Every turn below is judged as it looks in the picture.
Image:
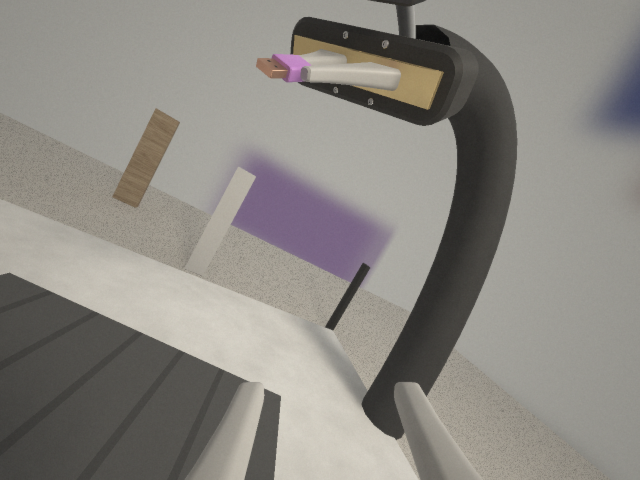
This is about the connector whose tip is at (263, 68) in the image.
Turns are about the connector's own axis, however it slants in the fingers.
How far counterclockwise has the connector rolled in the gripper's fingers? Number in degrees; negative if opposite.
-16
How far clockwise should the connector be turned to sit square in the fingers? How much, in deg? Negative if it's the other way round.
-16
